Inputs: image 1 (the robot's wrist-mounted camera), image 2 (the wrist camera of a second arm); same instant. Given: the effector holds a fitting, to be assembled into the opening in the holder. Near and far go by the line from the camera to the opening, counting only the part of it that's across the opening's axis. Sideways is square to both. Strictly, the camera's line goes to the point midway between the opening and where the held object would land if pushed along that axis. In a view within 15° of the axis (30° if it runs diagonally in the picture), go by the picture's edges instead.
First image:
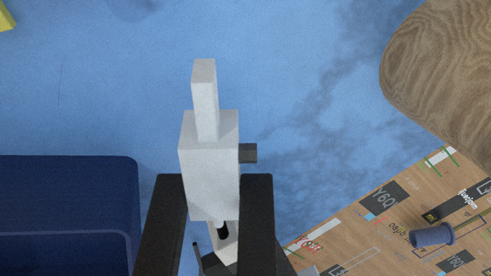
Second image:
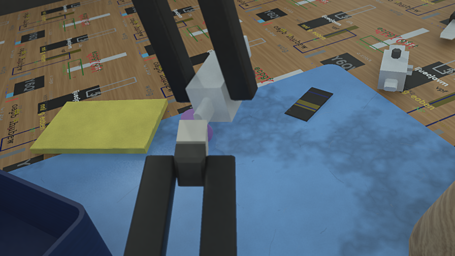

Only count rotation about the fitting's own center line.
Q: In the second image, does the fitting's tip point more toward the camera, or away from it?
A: toward

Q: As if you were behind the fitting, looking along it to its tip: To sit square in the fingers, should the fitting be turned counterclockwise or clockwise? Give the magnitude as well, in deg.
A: 1° clockwise
